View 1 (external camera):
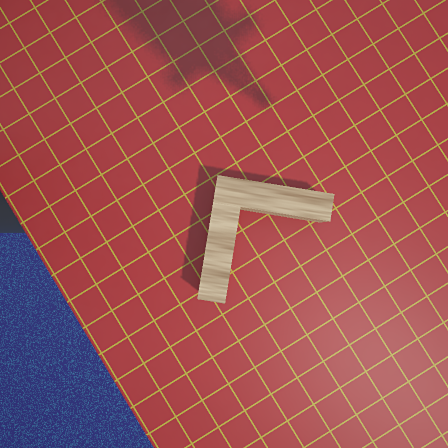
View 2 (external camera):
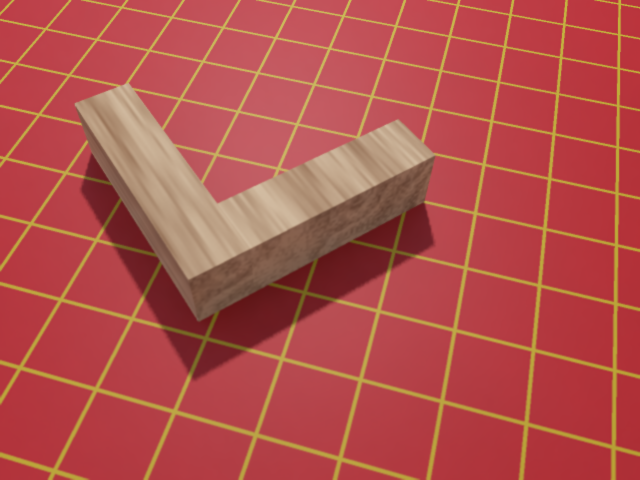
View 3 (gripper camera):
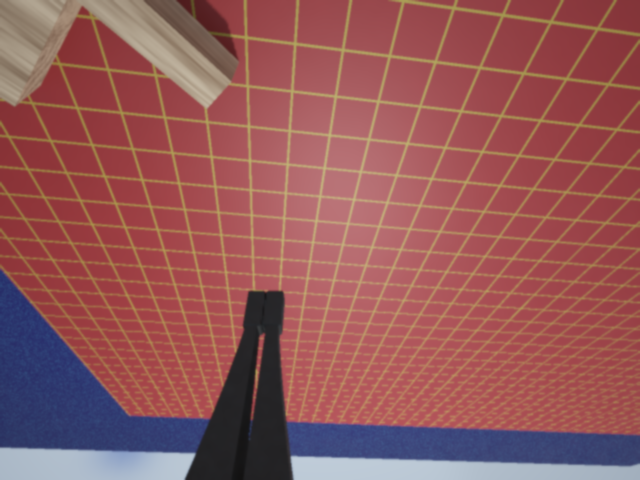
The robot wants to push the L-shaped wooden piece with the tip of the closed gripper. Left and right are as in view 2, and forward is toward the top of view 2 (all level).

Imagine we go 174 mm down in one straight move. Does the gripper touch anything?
Yes
